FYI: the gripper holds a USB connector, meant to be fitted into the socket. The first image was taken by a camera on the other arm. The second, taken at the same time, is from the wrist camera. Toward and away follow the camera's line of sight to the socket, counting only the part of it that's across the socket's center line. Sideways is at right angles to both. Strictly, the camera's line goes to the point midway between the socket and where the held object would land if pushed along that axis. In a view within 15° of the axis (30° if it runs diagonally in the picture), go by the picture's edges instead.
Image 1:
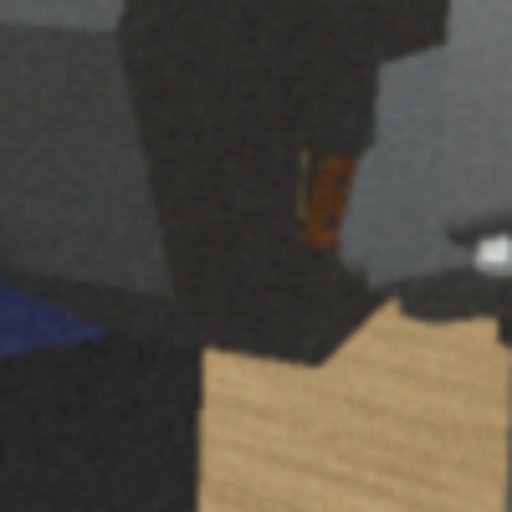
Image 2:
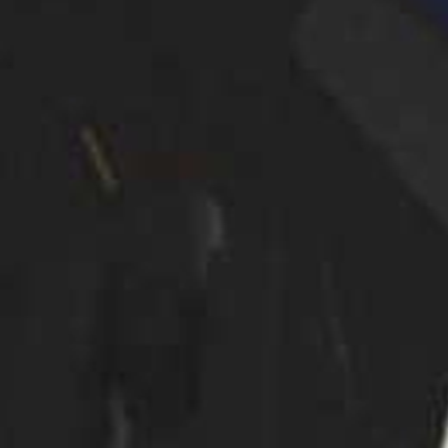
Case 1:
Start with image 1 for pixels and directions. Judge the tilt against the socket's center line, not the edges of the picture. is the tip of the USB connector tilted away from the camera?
yes

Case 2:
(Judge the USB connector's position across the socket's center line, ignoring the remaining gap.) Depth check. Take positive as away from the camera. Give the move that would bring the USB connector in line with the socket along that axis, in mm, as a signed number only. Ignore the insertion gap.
+10.5

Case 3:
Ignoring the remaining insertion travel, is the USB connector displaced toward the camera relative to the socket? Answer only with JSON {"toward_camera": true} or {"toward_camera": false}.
{"toward_camera": true}

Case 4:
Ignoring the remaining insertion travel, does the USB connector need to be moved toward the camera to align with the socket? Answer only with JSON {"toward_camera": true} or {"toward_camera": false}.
{"toward_camera": false}

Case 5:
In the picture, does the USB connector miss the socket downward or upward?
It misses downward in the picture.

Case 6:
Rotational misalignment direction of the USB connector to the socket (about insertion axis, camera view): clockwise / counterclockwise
clockwise
